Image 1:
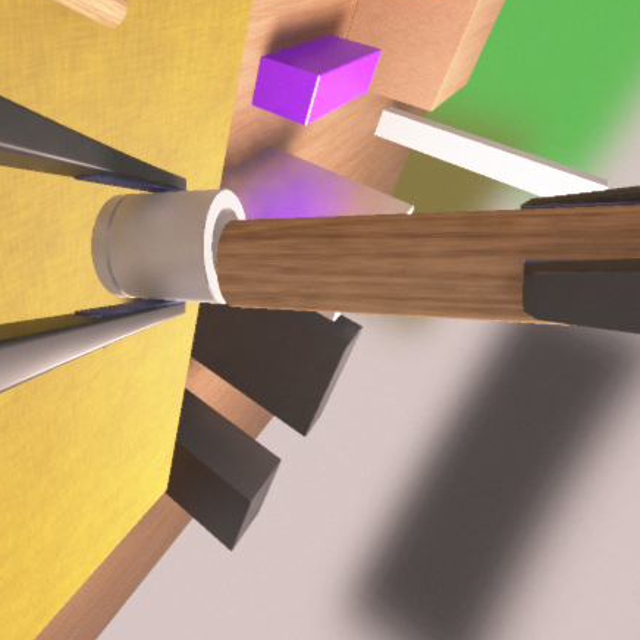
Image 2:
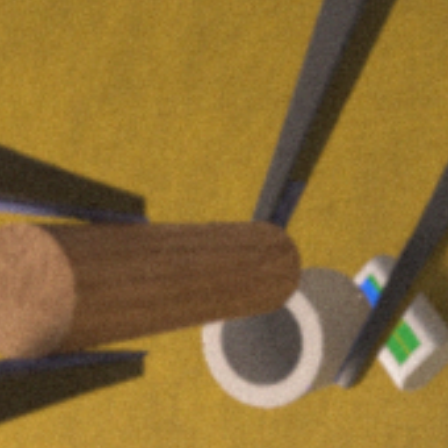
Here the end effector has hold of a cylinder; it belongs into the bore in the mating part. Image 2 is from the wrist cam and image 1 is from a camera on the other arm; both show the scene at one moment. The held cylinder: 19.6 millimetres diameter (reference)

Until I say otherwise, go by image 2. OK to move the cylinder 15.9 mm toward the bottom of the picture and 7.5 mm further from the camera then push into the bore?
Yes. It's already straight, so go ahead.

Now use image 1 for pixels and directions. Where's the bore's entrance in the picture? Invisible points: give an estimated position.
(228, 246)

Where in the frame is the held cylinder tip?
(234, 263)

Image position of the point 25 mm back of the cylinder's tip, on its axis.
(348, 264)

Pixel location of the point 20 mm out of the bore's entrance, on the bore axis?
(303, 246)

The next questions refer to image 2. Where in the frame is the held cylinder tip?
(259, 267)

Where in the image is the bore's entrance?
(260, 341)

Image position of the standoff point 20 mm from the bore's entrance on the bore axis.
(217, 352)

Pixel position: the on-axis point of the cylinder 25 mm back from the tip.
(202, 273)

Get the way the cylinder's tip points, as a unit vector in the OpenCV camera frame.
[0.55, -0.09, 0.83]

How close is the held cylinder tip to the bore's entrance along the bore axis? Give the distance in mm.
8.9 mm

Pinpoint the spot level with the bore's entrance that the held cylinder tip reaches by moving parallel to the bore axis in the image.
(277, 265)

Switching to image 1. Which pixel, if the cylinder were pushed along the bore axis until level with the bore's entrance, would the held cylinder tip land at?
(199, 262)
